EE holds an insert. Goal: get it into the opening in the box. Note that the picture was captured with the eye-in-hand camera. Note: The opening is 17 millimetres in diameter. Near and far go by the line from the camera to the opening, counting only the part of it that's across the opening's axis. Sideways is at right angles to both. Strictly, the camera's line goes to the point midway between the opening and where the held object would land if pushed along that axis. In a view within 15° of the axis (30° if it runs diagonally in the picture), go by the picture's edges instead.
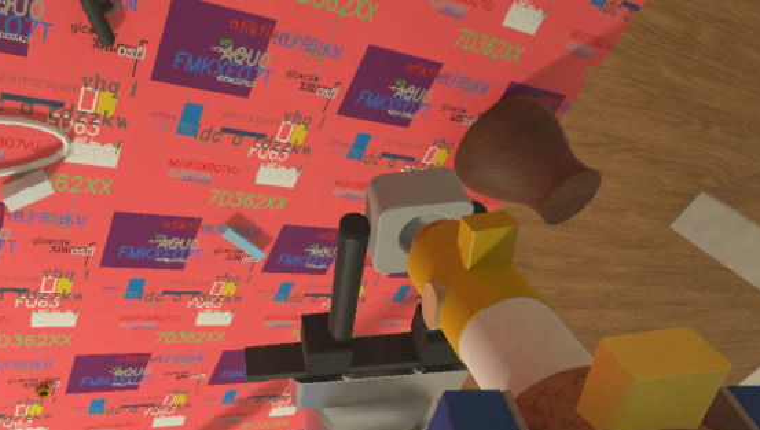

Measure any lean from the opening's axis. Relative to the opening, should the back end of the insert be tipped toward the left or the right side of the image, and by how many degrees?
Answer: Toward the left side, 7 degrees
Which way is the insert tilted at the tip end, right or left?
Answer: Left
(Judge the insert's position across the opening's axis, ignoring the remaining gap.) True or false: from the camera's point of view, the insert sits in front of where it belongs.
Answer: True
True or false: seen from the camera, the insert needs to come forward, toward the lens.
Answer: False
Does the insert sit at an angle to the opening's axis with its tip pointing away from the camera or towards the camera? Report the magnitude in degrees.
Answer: Away, 5°
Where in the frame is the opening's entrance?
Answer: (425, 234)
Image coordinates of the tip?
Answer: (437, 242)
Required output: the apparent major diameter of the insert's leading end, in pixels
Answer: 56 px
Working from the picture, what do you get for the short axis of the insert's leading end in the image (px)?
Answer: 41 px
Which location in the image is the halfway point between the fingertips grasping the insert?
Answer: (583, 428)
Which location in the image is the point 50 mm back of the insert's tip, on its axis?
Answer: (531, 370)
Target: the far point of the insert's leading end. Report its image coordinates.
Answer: (445, 260)
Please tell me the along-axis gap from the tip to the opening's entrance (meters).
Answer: 0.0430 m
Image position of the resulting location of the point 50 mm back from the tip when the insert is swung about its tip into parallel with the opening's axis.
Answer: (506, 395)
